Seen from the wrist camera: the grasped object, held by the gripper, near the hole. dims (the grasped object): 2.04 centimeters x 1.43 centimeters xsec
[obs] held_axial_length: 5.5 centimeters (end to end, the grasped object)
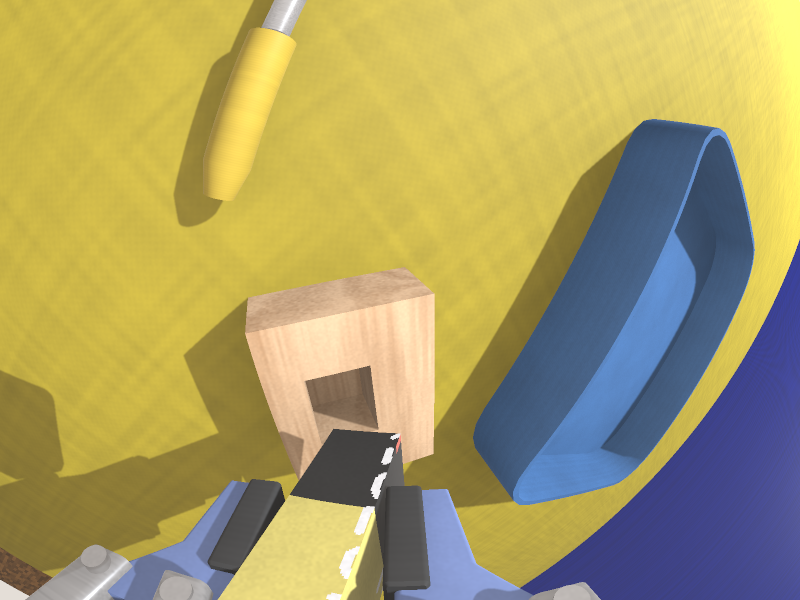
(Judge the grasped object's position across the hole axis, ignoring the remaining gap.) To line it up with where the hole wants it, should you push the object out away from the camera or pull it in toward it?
Pull in
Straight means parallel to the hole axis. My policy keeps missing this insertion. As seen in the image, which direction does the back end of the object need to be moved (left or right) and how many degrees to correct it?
Right, 27 degrees
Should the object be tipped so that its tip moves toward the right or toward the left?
Its tip should move toward the left.
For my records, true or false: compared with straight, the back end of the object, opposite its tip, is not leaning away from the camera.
True
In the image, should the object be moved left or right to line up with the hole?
Left
